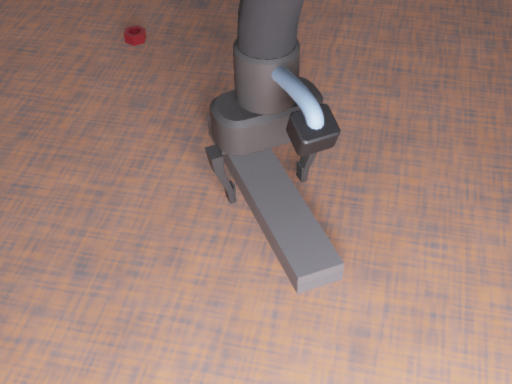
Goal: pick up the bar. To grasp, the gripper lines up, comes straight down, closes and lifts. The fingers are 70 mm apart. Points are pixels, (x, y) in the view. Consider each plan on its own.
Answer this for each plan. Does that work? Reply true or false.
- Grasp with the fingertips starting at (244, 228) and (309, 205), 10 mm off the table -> true
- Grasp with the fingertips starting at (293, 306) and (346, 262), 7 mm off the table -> false
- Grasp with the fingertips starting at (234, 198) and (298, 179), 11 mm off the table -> true
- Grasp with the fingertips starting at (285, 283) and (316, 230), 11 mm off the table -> false
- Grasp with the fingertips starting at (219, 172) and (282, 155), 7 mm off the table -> true
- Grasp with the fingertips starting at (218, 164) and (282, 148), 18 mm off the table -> true
